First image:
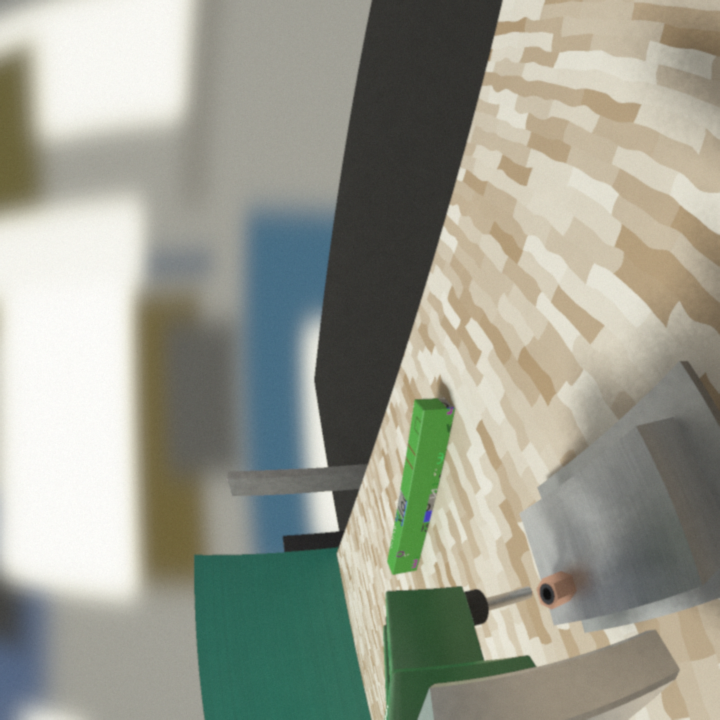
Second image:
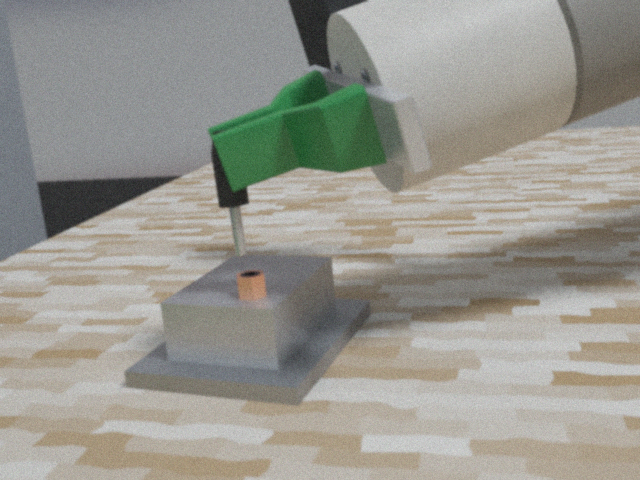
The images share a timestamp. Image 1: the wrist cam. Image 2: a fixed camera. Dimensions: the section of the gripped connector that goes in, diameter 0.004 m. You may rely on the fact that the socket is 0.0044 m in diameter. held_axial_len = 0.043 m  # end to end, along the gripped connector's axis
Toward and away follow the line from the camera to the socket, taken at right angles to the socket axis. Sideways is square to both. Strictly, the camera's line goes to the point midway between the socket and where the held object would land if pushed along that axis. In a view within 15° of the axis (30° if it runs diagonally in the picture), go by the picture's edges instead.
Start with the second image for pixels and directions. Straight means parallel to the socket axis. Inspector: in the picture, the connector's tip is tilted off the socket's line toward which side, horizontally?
Right
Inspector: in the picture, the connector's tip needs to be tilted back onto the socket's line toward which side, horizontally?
Left
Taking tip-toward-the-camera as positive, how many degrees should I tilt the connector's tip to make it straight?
-3 degrees
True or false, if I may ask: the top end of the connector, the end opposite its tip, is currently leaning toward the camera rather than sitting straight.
False
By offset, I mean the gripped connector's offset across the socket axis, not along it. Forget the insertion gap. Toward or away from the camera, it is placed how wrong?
Too far away from the camera
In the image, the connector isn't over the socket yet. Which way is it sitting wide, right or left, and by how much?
Left, 2.2 mm
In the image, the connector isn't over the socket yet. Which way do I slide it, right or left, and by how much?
Right, 2.2 mm
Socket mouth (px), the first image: x=546, y=594
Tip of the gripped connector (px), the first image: x=529, y=592
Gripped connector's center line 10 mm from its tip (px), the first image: x=502, y=600
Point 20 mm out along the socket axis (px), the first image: x=492, y=615
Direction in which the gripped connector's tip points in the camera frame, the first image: [0.97, 0.05, 0.25]
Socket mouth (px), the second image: x=250, y=274
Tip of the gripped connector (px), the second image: x=241, y=256
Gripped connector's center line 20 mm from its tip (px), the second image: x=233, y=199
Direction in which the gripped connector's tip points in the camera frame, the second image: [0.12, 0.97, 0.20]
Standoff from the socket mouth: 6.2 mm
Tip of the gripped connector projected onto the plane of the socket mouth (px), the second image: x=243, y=273
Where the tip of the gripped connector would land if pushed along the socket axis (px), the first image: x=545, y=585
